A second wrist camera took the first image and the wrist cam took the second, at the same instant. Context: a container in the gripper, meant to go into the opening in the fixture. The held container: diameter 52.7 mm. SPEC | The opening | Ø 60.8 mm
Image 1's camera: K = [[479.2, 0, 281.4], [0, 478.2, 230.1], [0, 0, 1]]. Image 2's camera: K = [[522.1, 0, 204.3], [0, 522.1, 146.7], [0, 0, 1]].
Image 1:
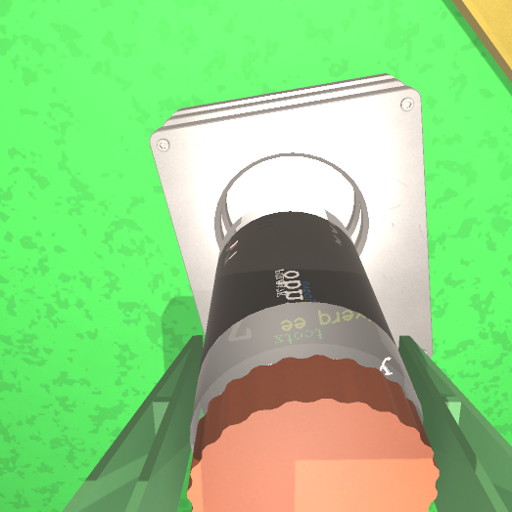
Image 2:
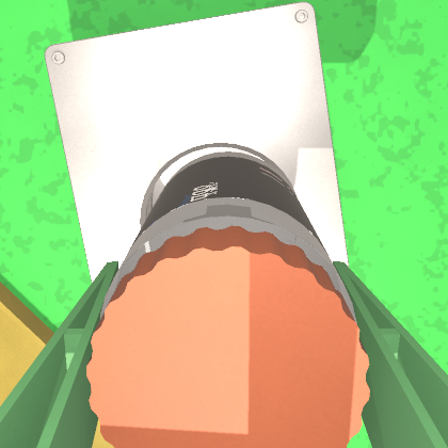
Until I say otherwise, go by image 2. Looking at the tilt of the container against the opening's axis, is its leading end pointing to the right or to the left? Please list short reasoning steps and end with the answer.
Leading end at (227, 222)
50 mm back along its center line: (227, 275)
If it were straight, that would be at (235, 274)
The difference has a component of 8.3 px to the left
At about 3.72 px/mm, that's 8.3 / 3.72 = 2.2 mm
Its rear end leans asin(2.2 / 50) = 3° that way, so its leading end points to the right
Final answer: Right
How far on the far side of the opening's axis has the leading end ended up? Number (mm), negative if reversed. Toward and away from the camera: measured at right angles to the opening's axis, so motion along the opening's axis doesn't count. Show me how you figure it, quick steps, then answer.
Image 2: leading end at (227, 222), opening at (220, 222)
Image 1: leading end at (287, 261), opening at (291, 228)
Let g be the gap along the axis, d the offset away from image 2's camera, and s the offset to the right in image 2
s ≈ 2.7 mm
In image 2 it looks 0.2 mm out along the axis: 0.28 g + 0.96 d - 0.02 s = 0.2
In image 1 it looks 13.0 mm out along the axis: 0.41 g - 0.91 d + 0.07 s = 13.0
Solving: g = 19.3 mm, d = -5.4 mm
Final answer: -5.4
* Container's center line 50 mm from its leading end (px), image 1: (296, 342)
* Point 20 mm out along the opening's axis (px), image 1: (292, 249)
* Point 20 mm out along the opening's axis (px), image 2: (221, 238)
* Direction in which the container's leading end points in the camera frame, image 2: [0.04, -0.14, 0.99]
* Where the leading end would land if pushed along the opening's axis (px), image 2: (225, 208)
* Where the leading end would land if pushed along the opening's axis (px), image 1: (286, 240)
